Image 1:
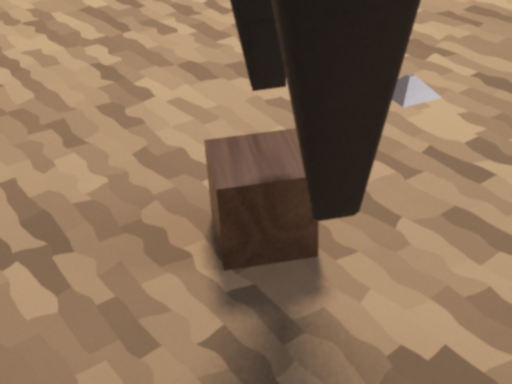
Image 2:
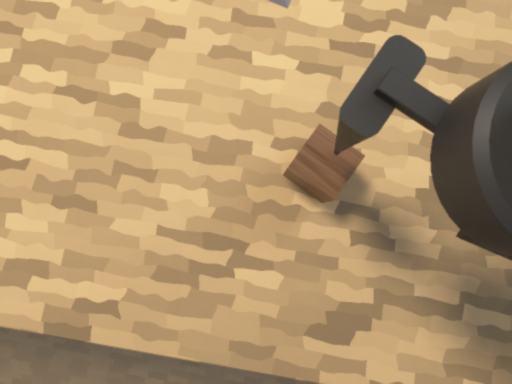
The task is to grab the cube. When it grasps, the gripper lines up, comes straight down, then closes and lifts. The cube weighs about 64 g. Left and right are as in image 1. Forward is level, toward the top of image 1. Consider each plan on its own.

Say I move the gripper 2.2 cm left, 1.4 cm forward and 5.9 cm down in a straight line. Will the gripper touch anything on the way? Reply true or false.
true

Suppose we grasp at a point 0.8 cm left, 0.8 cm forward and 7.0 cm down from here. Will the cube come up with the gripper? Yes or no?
No

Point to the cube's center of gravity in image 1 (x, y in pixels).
[260, 197]

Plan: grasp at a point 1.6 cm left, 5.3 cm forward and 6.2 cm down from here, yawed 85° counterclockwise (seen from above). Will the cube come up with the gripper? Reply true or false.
true

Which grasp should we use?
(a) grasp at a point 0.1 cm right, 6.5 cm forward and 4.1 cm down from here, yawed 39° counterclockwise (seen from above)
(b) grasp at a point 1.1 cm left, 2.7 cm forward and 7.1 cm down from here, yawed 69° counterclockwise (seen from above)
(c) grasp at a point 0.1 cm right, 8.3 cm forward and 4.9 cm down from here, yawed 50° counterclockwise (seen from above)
(b)

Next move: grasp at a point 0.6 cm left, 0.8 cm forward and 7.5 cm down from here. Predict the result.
A finger hits the cube on the way in.

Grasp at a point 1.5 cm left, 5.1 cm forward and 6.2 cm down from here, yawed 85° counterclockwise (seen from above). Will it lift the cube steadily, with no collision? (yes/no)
yes

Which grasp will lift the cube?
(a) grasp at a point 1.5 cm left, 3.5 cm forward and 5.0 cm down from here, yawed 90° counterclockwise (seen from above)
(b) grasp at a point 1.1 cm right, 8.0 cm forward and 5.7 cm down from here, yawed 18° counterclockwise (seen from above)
(a)

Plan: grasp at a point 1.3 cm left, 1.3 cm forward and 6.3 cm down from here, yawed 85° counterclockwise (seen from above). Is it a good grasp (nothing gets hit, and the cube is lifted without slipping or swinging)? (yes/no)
no

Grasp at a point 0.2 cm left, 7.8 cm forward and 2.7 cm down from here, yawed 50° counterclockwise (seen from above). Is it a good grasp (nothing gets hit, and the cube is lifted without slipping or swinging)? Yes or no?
No
